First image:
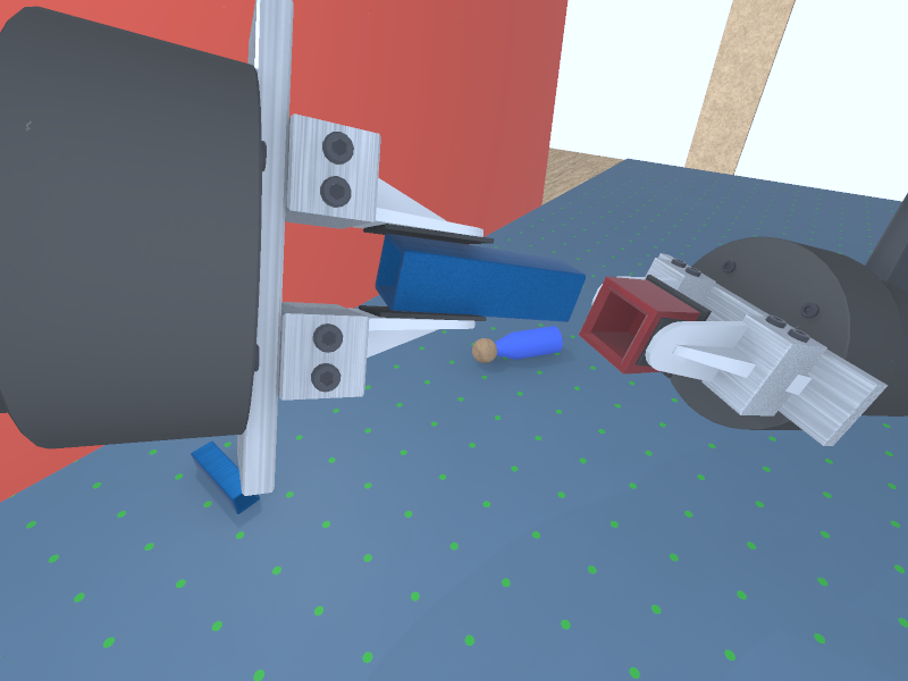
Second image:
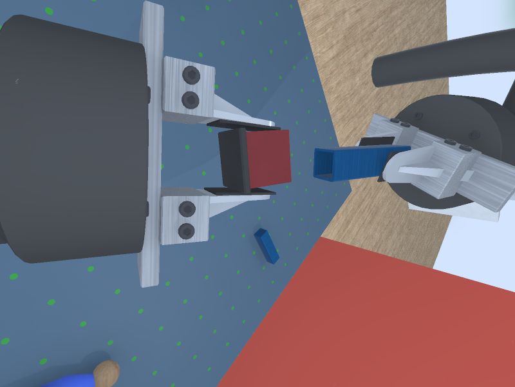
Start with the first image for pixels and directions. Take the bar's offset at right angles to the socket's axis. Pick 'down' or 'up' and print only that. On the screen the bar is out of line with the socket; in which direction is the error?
up
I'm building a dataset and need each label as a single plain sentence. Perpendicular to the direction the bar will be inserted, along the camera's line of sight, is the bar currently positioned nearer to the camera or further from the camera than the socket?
It is positioned further from the camera.
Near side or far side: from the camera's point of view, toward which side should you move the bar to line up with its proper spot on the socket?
Near side
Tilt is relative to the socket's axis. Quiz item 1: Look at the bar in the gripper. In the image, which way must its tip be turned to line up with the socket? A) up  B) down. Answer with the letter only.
A
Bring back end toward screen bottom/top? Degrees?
Toward screen bottom, 2°
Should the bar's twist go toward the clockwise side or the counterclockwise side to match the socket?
clockwise
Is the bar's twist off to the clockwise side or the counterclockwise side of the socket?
counterclockwise
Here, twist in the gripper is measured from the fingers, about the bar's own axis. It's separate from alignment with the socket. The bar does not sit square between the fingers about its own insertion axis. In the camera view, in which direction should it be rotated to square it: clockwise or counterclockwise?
Counterclockwise
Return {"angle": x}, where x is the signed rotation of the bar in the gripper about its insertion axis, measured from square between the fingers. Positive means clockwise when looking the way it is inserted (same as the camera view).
{"angle": 19}
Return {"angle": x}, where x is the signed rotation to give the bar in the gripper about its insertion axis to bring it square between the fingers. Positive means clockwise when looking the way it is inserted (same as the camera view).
{"angle": -19}
